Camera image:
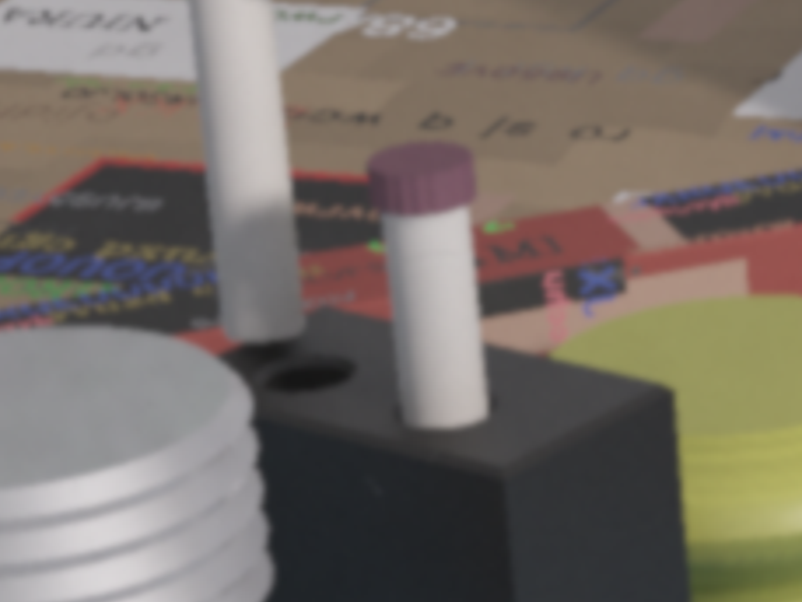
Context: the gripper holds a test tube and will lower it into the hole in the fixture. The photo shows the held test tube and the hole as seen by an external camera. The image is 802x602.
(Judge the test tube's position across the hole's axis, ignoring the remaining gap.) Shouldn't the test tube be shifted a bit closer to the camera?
Yes

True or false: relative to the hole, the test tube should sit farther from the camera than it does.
False

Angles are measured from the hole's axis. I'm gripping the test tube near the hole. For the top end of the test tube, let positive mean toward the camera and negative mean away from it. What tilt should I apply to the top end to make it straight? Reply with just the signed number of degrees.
12.2

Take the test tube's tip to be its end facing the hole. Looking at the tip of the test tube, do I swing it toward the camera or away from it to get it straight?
Away

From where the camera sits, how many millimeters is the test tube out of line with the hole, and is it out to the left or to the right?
4.9 mm, to the left
